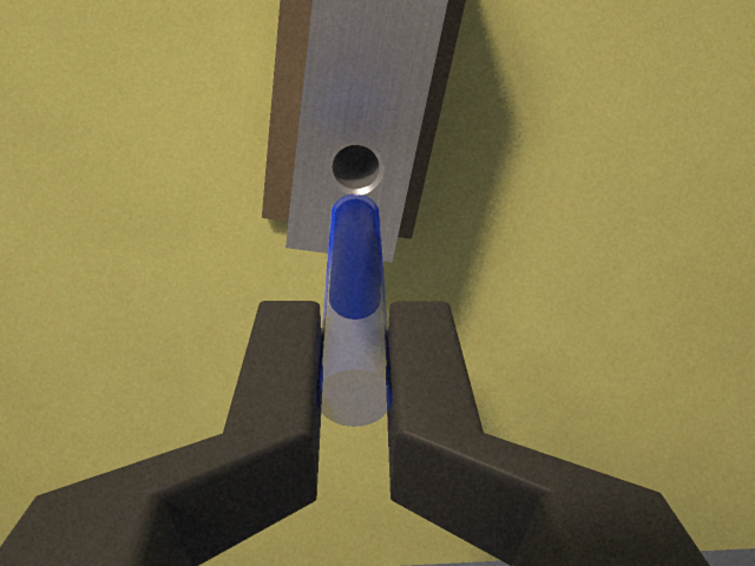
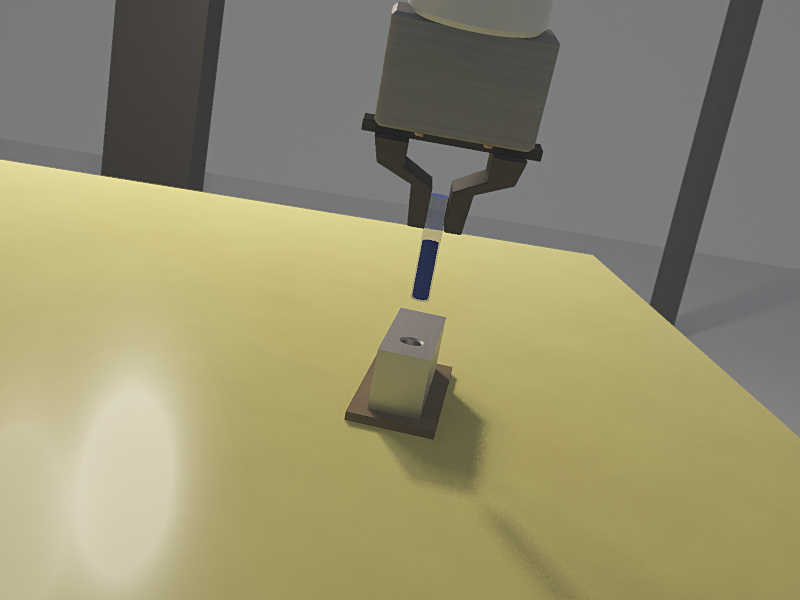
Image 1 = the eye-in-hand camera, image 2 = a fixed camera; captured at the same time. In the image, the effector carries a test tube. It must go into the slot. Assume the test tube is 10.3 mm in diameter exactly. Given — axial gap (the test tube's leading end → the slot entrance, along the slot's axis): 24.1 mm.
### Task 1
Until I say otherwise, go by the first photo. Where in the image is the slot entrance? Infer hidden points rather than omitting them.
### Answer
(355, 169)
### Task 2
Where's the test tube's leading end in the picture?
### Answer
(355, 214)
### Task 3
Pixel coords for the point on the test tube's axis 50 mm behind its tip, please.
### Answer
(354, 367)
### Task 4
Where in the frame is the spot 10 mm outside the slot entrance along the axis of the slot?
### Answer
(355, 185)
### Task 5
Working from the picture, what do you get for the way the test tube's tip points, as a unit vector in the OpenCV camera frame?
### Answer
[-0.03, -0.53, 0.85]
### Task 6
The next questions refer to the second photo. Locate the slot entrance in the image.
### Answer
(411, 341)
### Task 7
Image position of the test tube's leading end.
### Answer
(419, 299)
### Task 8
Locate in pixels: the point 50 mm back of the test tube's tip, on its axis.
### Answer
(437, 207)
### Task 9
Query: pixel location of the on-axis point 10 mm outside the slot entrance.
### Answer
(414, 323)
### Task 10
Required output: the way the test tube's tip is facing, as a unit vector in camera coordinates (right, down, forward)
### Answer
[-0.17, 0.95, 0.27]
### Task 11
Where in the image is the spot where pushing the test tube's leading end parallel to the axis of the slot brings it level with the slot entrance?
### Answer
(411, 341)
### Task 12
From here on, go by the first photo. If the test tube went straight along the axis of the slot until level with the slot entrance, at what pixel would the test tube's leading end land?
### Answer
(355, 170)
